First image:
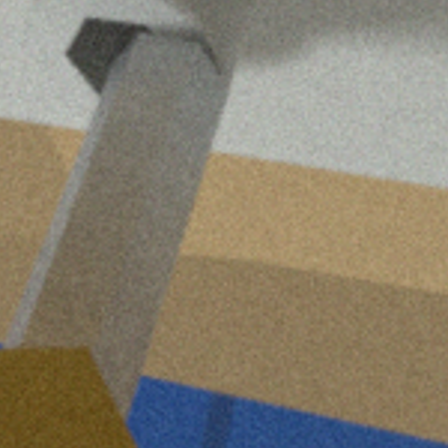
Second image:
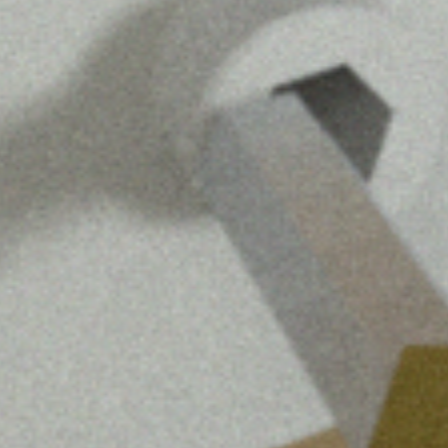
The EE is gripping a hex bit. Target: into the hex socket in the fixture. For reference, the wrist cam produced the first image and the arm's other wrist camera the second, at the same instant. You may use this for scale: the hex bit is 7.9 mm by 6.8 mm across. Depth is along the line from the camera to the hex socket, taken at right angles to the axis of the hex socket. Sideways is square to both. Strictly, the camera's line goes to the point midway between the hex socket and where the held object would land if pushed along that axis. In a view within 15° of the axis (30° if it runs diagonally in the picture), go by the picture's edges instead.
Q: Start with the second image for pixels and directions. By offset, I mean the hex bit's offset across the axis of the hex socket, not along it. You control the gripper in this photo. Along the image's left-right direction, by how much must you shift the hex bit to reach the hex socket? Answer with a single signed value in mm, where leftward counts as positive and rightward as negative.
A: -3 mm
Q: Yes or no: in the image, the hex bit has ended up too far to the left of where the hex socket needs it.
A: Yes
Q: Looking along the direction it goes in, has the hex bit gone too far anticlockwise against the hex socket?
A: No
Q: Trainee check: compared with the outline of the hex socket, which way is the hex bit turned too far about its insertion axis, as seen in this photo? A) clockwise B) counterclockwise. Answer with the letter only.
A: A
